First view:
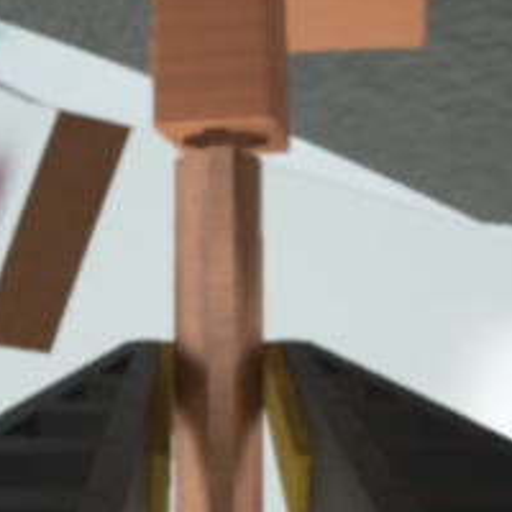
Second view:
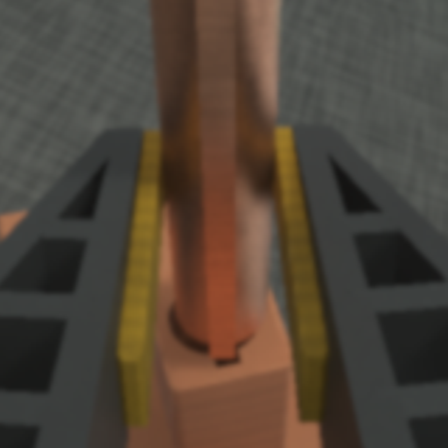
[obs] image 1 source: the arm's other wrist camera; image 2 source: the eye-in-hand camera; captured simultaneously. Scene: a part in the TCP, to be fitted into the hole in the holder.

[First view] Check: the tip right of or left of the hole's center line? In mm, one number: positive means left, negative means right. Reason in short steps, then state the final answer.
Tip at (218, 161), hole at (225, 141)
Gap along the axis ≈ 3.0 mm
Pushed straight in, it lands at (218, 141)
Its miss has a component of 7.4 px left
Scale that way ≈ 7.03 px/mm
Offset = 7.4 / 7.03 = 1.1 mm
Final answer: 1.1

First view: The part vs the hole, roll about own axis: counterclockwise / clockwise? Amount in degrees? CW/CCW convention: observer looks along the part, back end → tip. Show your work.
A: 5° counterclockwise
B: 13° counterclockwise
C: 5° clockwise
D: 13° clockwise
Across its tip, its midline runs from (175, 161) to (261, 161)
Matched to the hole, that would run from (176, 164) to (261, 159)
So it's rolled about 13° clockwise
Final answer: D

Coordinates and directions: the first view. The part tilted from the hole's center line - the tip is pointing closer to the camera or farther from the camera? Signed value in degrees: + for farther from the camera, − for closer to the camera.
3

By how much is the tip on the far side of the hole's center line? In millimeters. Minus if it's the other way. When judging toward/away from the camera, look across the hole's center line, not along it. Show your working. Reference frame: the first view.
The first view: tip at (218, 161), hole at (225, 141)
The second view: tip at (221, 306), hole at (214, 317)
Let g be the gap along the axis, d the offset away from the first view's camera, and s the offset to the right in the first view
s ≈ -1.1 mm
In the first view it looks 2.9 mm out along the axis: 0.97 g + 0.24 d = 2.9
In the second view it looks 1.5 mm out along the axis: 0.54 g + 0.84 d - 0.01 s = 1.5
Solving: g = 3.0 mm, d = -0.2 mm
Final answer: -0.2
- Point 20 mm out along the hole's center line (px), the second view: (209, 230)
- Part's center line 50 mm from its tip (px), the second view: (216, 44)
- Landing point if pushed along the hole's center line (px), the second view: (221, 318)

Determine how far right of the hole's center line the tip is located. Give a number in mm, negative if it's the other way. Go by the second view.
1.1

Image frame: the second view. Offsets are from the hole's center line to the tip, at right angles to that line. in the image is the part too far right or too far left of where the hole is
too far right

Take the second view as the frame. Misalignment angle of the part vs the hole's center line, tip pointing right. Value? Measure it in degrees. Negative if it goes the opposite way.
0
